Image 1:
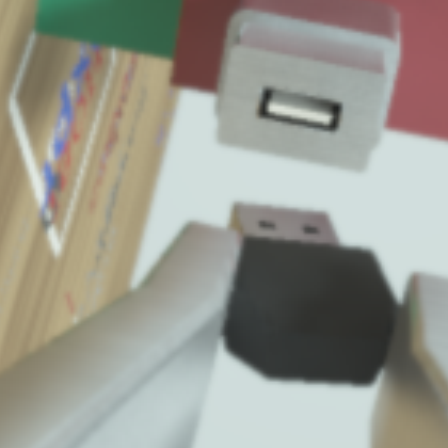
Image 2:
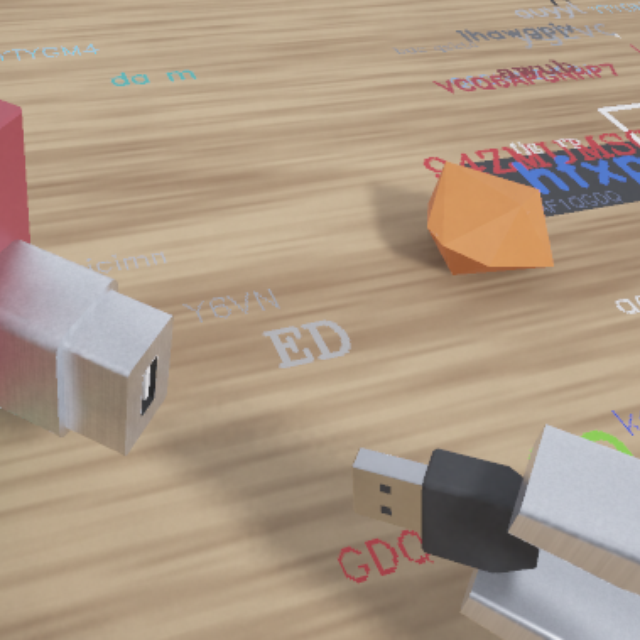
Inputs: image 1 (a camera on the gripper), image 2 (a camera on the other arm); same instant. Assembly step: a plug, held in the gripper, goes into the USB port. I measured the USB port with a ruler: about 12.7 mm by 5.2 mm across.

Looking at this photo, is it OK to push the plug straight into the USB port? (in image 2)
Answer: No. Swing the plug's tail end 9 degrees down in the image and 12 degrees away from the camera, pivoting on its tip. Then slide it straight in.
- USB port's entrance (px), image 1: x=300, y=109
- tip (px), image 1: x=277, y=222
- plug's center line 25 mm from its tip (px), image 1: x=316, y=334
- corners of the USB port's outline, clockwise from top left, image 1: x=262, y=86, x=343, y=102, x=337, y=133, x=256, y=117
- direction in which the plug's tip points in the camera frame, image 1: [-0.23, -0.35, 0.91]
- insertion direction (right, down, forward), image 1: [0.01, -0.31, 0.95]
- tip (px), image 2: x=356, y=480
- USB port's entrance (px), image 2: x=149, y=386
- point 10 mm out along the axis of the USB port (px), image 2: x=197, y=408
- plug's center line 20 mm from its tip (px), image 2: x=477, y=513
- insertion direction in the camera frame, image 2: [-0.90, -0.34, 0.28]
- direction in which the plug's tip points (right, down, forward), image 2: [-0.89, -0.14, 0.43]
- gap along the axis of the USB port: 40.4 mm
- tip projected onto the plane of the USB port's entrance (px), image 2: x=149, y=386
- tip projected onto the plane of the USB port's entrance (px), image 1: x=301, y=110
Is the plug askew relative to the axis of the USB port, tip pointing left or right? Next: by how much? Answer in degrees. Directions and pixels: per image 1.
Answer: left, 15 degrees
